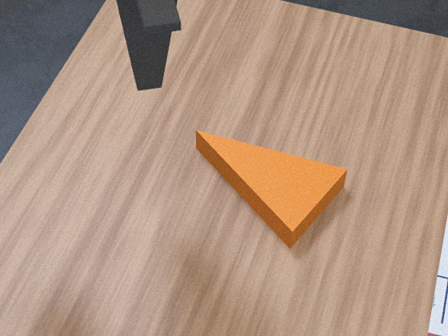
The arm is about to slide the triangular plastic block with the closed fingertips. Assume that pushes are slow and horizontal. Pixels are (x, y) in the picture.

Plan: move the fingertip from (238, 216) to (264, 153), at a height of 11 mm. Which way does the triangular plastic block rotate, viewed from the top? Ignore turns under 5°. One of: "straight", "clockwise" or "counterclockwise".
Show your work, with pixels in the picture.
In the picture, it goes mostly up.
The center of mass is at (276, 184).
The push's line passes left of the center of mass.
Pushing up, left of the center of mass, turns it clockwise.
Answer: clockwise
